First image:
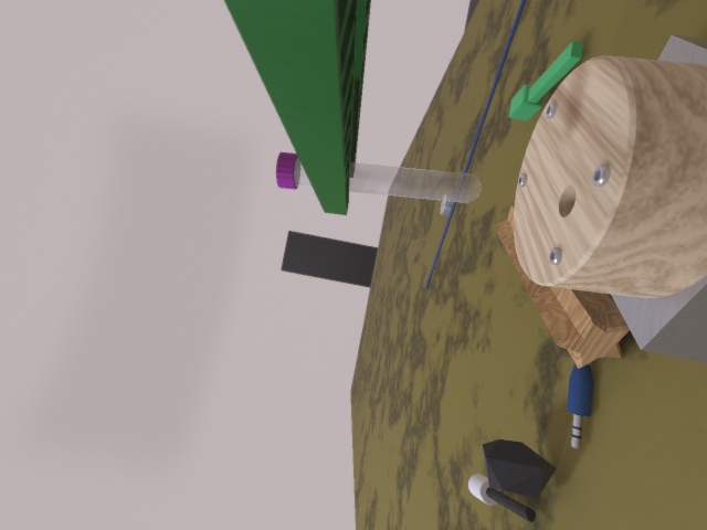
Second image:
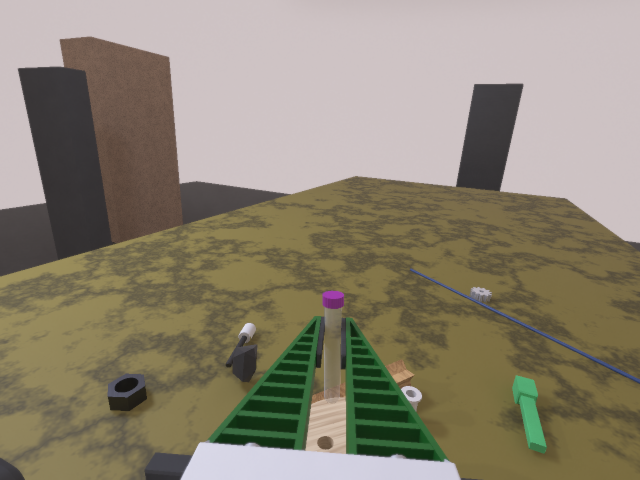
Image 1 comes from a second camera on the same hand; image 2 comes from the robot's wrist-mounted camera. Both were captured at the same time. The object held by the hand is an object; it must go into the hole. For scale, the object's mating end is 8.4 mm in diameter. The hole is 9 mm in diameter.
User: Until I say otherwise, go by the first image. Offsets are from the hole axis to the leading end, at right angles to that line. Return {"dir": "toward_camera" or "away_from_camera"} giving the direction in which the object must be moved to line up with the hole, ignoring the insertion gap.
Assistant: {"dir": "toward_camera"}
